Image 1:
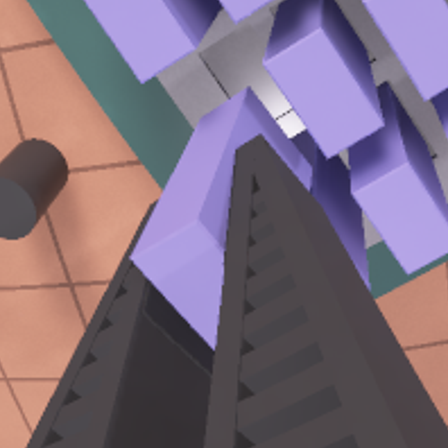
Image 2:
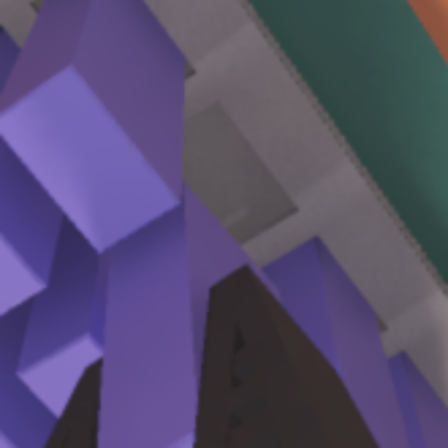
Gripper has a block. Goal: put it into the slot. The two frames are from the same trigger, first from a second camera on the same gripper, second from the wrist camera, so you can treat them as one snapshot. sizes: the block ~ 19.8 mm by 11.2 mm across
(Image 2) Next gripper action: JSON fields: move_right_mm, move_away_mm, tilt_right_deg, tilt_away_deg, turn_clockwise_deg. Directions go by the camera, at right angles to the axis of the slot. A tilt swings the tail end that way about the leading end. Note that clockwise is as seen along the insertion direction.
{"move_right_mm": 3.8, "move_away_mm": 3.2, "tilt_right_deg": -2, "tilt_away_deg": 2, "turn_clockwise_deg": 3}
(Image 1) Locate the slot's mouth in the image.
(250, 79)
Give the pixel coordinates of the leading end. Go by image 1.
(257, 142)
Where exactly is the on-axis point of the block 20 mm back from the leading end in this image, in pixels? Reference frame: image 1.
(242, 192)
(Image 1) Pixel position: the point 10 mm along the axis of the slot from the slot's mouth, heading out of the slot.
(246, 93)
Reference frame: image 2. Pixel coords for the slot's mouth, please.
(221, 180)
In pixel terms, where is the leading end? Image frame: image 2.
(196, 259)
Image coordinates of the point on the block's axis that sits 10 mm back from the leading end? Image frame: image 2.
(199, 300)
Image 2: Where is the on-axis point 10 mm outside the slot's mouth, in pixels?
(223, 211)
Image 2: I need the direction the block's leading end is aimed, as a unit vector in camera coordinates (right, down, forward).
[-0.10, -0.35, 0.93]
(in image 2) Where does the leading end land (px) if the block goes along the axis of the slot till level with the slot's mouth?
(196, 161)
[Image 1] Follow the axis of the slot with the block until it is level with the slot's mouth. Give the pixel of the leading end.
(267, 93)
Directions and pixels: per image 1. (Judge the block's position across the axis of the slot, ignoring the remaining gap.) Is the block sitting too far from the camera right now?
Yes
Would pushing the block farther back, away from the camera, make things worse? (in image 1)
Yes
